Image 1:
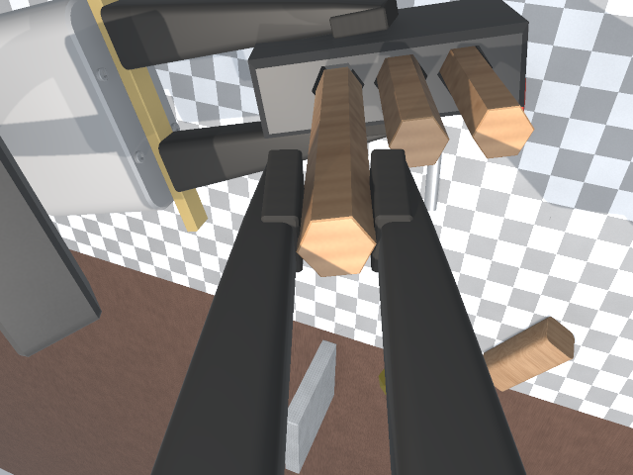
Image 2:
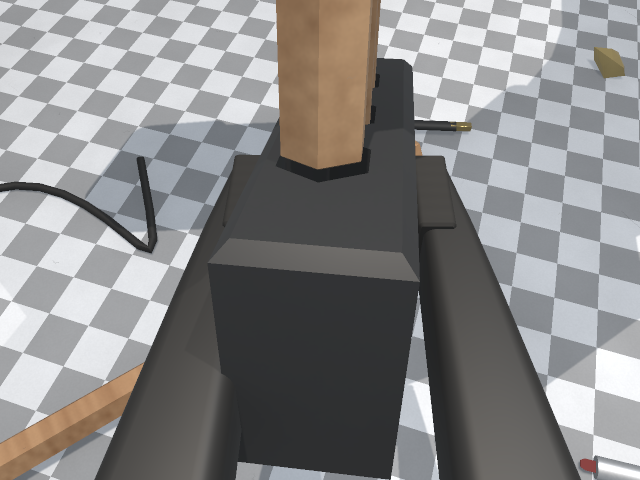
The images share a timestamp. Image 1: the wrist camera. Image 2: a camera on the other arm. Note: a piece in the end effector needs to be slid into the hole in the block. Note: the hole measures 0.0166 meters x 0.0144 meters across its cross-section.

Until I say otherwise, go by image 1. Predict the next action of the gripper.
It's lined up and straight, so slide it straight in.
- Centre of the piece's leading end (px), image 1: [338, 88]
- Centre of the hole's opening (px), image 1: [337, 87]
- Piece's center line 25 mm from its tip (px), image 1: [338, 118]
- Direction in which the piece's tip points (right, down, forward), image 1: [0.03, -0.55, 0.84]
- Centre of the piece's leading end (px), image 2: [323, 150]
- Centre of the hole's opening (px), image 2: [324, 157]
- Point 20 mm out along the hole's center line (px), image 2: [327, 27]
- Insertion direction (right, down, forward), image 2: [-0.02, 0.83, 0.56]
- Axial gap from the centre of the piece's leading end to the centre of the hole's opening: 1.1 mm
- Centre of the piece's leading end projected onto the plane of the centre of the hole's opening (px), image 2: [323, 156]
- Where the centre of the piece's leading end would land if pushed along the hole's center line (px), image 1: [338, 86]
